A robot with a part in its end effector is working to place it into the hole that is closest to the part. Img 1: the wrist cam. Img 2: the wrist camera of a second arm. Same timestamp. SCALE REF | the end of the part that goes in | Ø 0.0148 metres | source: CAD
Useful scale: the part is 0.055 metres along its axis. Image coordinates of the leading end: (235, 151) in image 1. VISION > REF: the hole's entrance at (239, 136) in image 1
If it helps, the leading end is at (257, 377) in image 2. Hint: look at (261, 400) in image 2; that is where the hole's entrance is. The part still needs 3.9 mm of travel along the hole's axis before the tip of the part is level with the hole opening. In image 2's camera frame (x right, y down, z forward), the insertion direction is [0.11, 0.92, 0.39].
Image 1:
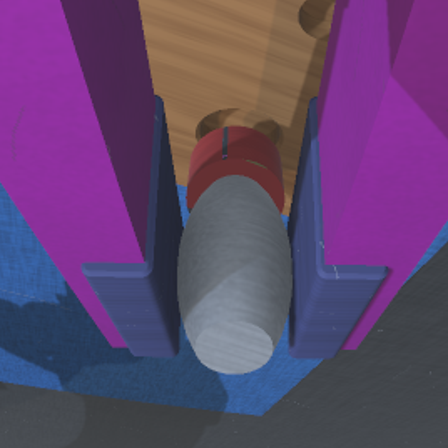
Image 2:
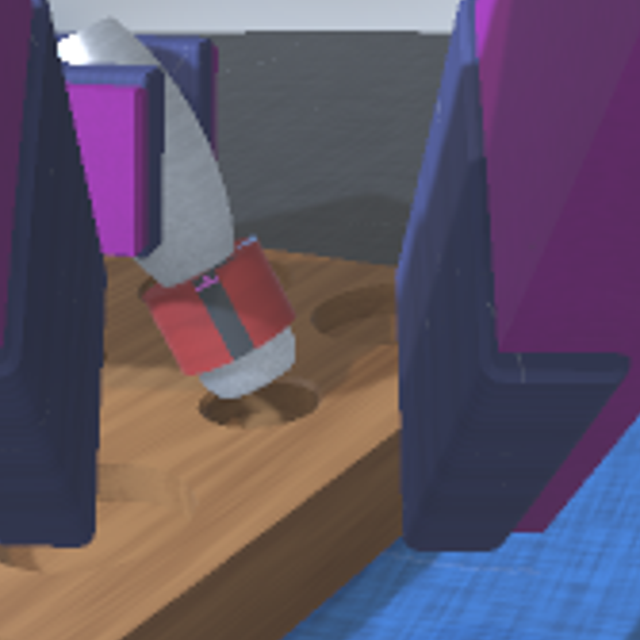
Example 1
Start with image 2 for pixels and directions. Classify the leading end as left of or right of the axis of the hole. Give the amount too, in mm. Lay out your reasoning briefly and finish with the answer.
Leading end at (257, 377), hole at (261, 400)
Gap along the axis ≈ 3.9 mm
Pushed straight in, it lands at (260, 402)
Its miss has a component of 1.2 px left
Scale that way ≈ 6.86 px/mm
Offset = 1.2 / 6.86 = 0.2 mm
So: left, 0.2 mm

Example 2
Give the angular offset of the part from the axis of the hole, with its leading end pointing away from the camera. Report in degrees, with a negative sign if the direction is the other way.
-9
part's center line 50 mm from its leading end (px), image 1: (234, 322)
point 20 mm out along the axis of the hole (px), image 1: (234, 217)
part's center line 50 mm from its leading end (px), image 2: (93, 69)
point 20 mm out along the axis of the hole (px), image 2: (247, 271)
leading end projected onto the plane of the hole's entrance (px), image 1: (236, 136)

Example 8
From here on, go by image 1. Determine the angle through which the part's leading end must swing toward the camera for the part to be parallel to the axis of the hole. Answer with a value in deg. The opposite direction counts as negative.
23

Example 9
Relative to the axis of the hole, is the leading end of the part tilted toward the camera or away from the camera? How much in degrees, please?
away, 23°

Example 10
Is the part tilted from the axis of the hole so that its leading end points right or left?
left

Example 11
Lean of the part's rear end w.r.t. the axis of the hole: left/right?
right
